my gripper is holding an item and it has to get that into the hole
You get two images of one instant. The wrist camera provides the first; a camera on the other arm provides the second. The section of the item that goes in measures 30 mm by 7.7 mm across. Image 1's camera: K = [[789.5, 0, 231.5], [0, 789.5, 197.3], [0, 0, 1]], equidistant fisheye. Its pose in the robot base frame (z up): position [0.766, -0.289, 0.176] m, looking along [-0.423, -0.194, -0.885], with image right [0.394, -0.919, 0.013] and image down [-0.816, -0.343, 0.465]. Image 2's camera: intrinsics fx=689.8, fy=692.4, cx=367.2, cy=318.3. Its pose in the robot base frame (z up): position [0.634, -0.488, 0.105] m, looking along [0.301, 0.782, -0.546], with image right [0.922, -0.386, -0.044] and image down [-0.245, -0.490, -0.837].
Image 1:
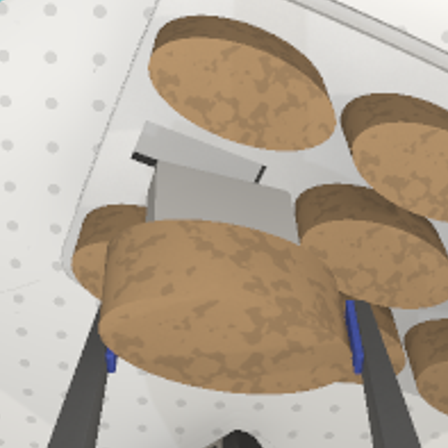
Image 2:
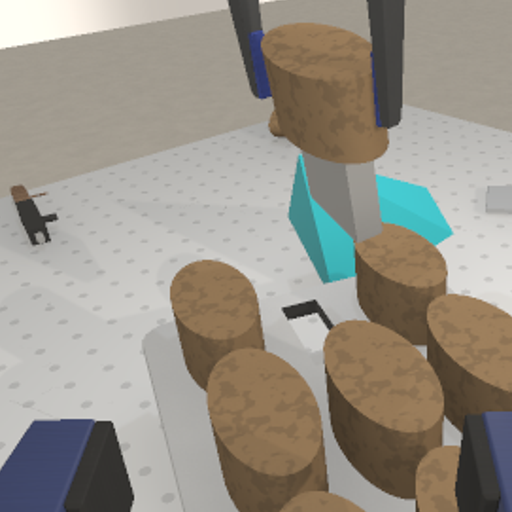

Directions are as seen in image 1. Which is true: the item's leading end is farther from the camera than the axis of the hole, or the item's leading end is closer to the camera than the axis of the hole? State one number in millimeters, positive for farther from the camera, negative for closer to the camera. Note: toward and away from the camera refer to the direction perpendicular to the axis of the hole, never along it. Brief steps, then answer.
Image 1: tip at (219, 189), hole at (198, 162)
Image 2: tip at (345, 215), hole at (315, 330)
Let g be the gap along the axis, d the offset away from image 1's camera, and s the offset to the right in image 1
s ≈ 5.1 mm
In image 1 it looks 5.5 mm out along the axis: 0.43 g + 0.9 d - 0.03 s = 5.5
In image 2 it looks 31.3 mm out along the axis: 0.83 g - 0.33 d - 0.45 s = 31.3
Solving: g = 36.1 mm, d = -11.0 mm
Answer: -11.0
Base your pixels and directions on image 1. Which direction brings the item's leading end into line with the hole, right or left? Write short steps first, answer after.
Tip at (219, 189), hole at (198, 162)
Gap along the axis ≈ 36.1 mm
Pushed straight in, it lands at (219, 125)
Its miss has a component of 19.4 px right
Scale that way ≈ 3.83 px/mm
Offset = 19.4 / 3.83 = 5.1 mm
Answer: Left
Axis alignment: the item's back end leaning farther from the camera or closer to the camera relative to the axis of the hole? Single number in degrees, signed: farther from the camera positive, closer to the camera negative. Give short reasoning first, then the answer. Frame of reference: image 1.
If it were straight, the item would be seen about 27° from end-on
It's seen about 36° from end-on
Its back end leans 36 - 27 = 9° farther from the camera, so its tip points closer to the camera
Answer: +9
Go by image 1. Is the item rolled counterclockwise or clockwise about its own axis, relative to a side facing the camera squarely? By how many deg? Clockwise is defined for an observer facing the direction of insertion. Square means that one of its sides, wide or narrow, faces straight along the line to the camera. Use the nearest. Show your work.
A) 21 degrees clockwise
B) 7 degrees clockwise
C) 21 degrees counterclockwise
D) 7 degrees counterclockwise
Across its tip, its midline runs from (155, 174) to (280, 203)
Square to the camera, that would run from (153, 193) to (284, 184)
So it's rolled about 21° clockwise
Answer: A
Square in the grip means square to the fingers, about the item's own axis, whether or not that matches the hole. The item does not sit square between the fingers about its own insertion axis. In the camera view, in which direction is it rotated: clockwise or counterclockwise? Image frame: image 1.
Clockwise
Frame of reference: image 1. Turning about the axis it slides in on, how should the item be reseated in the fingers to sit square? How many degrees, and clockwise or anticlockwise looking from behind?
18 degrees anticlockwise
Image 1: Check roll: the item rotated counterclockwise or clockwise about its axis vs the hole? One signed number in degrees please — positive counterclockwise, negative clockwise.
+5
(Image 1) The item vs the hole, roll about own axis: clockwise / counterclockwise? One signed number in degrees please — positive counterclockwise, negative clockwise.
+5
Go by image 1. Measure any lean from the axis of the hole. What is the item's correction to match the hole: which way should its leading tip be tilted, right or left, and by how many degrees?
Right, 3 degrees
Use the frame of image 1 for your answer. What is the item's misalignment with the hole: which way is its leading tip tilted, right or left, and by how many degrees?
Left, 3 degrees
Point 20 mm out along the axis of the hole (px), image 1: (196, 197)
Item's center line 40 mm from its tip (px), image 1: (228, 320)
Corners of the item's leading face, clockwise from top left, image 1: (160, 160), (286, 190), (274, 216), (151, 187)
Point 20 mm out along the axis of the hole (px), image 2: (309, 273)
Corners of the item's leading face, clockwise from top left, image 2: (312, 198), (334, 190), (381, 233), (357, 243)
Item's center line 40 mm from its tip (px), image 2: (321, 77)
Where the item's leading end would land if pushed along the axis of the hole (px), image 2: (352, 322)
